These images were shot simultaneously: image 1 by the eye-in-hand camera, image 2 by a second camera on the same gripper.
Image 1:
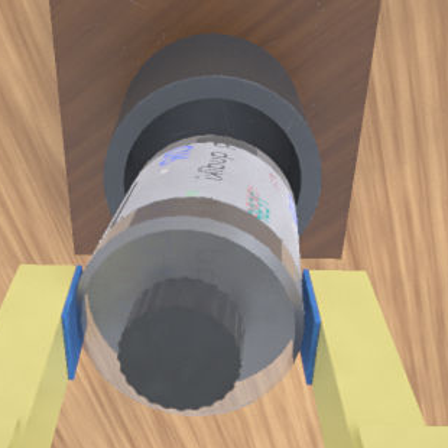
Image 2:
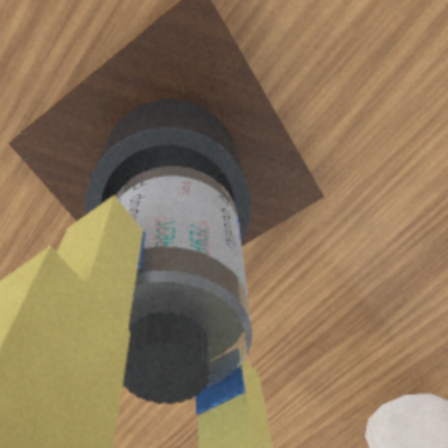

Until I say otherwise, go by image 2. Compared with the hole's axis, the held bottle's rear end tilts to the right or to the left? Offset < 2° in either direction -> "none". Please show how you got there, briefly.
Leading end at (173, 223)
50 mm back along its center line: (168, 308)
If it were straight, that would be at (171, 291)
The difference has a component of 2.5 px to the left
At about 3.26 px/mm, that's 2.5 / 3.26 = 0.8 mm
Its rear end leans asin(0.8 / 50) = 1° that way, so its leading end points to the right
Answer: none

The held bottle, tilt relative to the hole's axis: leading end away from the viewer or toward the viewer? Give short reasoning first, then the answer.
If it were straight, the held bottle would be seen about 24° from end-on
It's seen about 32° from end-on
Its rear end leans 32 - 24 = 8° away from the viewer, so its leading end points toward the viewer
Answer: Toward

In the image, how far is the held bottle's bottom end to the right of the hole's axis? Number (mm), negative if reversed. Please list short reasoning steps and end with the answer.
Leading end at (173, 223), hole at (167, 212)
Gap along the axis ≈ 14.4 mm
Pushed straight in, it lands at (174, 209)
Its miss has a component of 6.0 px to the right
Scale that way ≈ 2.43 px/mm
Offset = 6.0 / 2.43 = 2.5 mm
Answer: +2.5

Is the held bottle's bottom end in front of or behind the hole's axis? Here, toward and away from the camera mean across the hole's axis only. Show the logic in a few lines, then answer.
Image 2: leading end at (173, 223), hole at (167, 212)
Image 1: leading end at (211, 215), hole at (212, 186)
Let g be the gap along the axis, d the offset away from image 2's camera, and s the offset to the right in image 2
s ≈ 2.5 mm
In image 2 it looks 4.0 mm out along the axis: 0.39 g + 0.92 d - 0.01 s = 4.0
In image 1 it looks 8.7 mm out along the axis: 0.41 g - 0.59 d + 0.69 s = 8.7
Solving: g = 14.5 mm, d = -1.8 mm
Answer: In front

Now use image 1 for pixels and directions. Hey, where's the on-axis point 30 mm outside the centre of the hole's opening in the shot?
(213, 231)

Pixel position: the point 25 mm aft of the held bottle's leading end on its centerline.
(204, 250)

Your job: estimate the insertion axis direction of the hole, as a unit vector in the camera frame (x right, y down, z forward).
[0.02, -0.55, 0.84]

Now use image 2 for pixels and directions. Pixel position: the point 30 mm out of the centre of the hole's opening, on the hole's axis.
(166, 245)

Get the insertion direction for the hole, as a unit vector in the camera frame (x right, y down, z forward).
[0.02, -0.54, 0.84]

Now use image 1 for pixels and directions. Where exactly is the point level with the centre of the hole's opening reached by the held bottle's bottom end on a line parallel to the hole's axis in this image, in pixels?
(211, 195)
